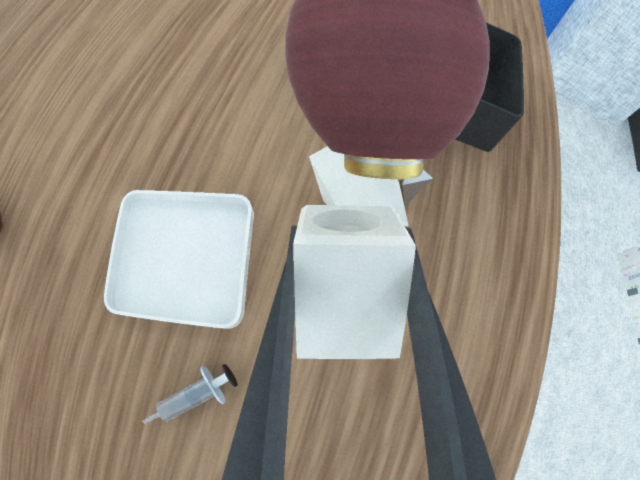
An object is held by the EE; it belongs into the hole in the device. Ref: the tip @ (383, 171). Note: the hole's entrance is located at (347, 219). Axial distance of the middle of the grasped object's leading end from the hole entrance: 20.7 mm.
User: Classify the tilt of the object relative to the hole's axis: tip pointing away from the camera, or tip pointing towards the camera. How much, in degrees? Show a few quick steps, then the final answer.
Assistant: If it were straight, the object would be seen about 80° from end-on
It's seen about 80° from end-on
Its rear end leans 80 - 80 = 0°
=> 0 degrees
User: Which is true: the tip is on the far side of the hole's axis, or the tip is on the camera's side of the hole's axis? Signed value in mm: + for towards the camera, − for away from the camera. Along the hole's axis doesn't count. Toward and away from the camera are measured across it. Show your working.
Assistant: Tip at (383, 171), hole at (347, 219)
Gap along the axis ≈ 20.7 mm
Pushed straight in, it lands at (379, 236)
Its miss has a component of 14.8 px towards the camera
Scale that way ≈ 1.0 px/mm
Offset = 14.8 / 1.0 = 14.8 mm
=> 14.8
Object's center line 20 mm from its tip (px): (386, 104)
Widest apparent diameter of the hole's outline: 70 px
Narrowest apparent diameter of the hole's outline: 22 px
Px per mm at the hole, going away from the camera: 0.9
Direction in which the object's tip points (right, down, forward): [-0.01, 0.93, 0.37]
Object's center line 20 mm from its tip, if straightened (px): (386, 104)
